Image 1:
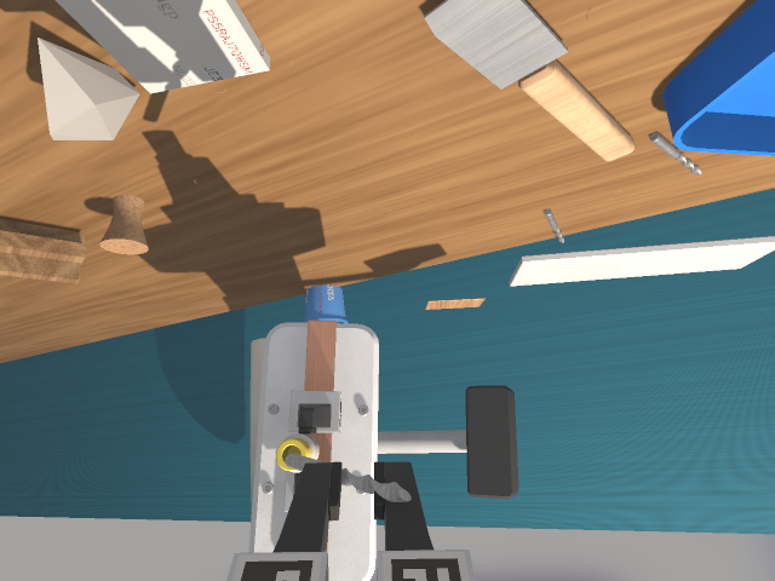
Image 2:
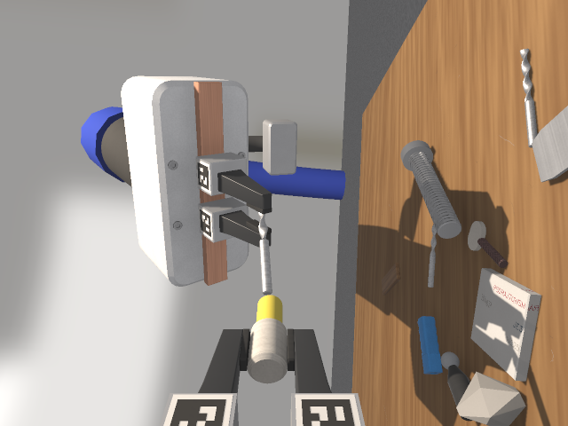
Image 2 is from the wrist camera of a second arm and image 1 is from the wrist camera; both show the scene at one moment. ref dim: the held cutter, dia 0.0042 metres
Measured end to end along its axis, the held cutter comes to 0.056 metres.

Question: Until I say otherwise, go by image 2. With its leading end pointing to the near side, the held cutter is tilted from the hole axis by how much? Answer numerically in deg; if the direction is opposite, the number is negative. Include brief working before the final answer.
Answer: Leading end at (267, 293)
30 mm back along its center line: (263, 231)
If it were straight, that would be at (269, 257)
The difference has a component of 30.5 px to the near side
At about 1.89 px/mm, that's 30.5 / 1.89 = 16.1 mm
Its rear end leans asin(16.1 / 30) = 32° that way, so its leading end points to the far side
Final answer: -32
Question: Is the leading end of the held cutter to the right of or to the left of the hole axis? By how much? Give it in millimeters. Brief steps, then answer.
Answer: Leading end at (267, 293), hole at (270, 304)
Gap along the axis ≈ 6.5 mm
Pushed straight in, it lands at (266, 303)
Its miss has a component of 3.4 px left
Scale that way ≈ 2.52 px/mm
Offset = 3.4 / 2.52 = 1.3 mm
Final answer: left, 1.3 mm
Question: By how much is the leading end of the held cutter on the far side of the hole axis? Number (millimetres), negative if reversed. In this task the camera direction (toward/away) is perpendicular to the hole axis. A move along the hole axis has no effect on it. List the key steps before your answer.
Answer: Leading end at (267, 293), hole at (270, 304)
Gap along the axis ≈ 6.5 mm
Pushed straight in, it lands at (266, 303)
Its miss has a component of 1.4 px to the near side
Scale that way ≈ 2.09 px/mm
Offset = 1.4 / 2.09 = 0.7 mm
Final answer: -0.7
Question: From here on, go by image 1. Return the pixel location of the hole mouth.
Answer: (291, 454)
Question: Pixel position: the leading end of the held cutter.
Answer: (290, 460)
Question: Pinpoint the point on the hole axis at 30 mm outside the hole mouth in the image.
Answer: (277, 459)
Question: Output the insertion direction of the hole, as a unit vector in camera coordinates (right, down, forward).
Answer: [-0.06, 0.27, 0.96]
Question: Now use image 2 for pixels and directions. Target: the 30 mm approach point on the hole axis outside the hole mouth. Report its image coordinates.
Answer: (271, 265)
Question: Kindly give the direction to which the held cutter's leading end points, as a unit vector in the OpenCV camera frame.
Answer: [0.09, 0.82, -0.56]
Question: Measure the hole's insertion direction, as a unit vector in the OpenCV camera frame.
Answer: [0.01, 0.38, -0.92]
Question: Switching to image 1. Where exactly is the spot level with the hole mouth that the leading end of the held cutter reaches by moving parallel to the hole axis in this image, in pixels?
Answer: (293, 459)
